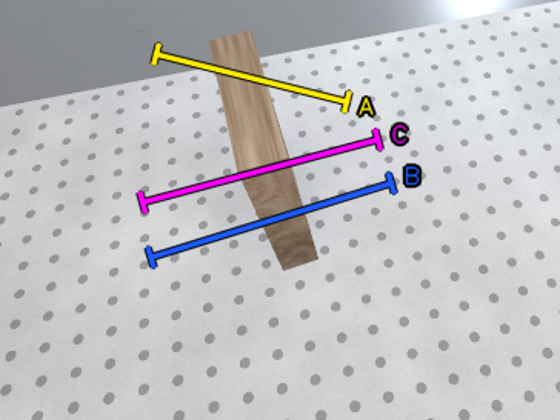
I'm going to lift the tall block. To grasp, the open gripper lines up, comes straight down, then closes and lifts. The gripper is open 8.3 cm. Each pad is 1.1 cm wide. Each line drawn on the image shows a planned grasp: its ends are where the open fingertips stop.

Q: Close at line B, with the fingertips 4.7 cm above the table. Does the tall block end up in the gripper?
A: Yes
